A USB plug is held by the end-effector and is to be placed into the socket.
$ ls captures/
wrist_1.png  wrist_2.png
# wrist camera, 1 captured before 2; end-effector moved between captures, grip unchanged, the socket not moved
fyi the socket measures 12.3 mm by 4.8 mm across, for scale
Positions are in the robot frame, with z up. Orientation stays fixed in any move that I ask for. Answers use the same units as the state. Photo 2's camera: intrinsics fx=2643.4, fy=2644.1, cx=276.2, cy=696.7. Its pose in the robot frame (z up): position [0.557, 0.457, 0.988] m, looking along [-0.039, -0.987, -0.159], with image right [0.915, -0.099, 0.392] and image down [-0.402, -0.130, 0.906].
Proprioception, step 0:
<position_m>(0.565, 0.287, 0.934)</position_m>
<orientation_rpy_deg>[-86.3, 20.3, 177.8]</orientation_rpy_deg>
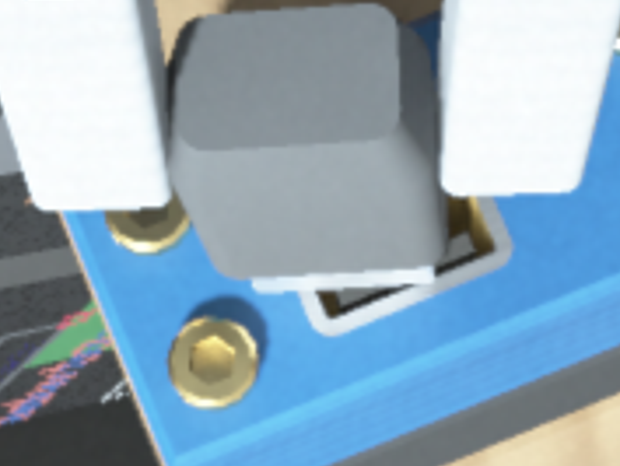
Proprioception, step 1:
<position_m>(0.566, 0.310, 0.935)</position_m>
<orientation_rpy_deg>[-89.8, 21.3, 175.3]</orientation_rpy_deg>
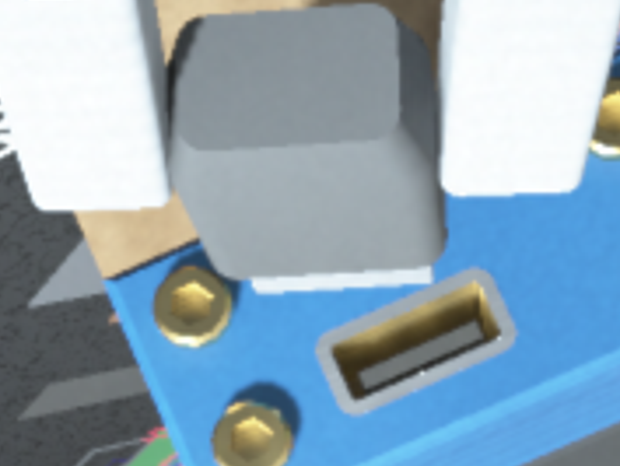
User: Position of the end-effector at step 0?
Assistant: (0.565, 0.287, 0.934)

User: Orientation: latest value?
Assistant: [-89.8, 21.3, 175.3]
